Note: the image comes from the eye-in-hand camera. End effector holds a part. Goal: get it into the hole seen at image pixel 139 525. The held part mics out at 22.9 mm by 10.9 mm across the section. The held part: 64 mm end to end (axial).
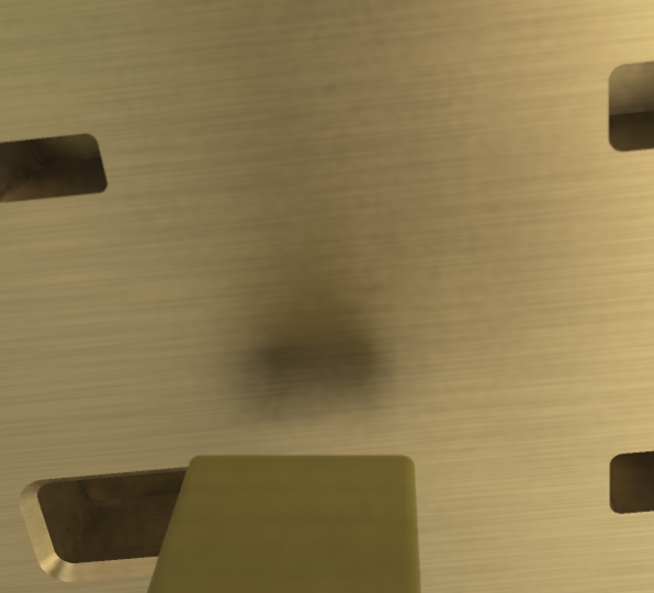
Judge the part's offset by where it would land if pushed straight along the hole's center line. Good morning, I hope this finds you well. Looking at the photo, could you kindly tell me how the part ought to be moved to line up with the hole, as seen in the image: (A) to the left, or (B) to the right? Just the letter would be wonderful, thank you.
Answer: A
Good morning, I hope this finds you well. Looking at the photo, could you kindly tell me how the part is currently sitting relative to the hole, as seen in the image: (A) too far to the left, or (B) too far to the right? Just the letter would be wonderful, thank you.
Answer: B
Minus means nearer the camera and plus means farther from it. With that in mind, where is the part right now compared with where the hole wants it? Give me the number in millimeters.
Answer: -19.7 mm
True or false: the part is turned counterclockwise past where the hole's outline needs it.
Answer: False
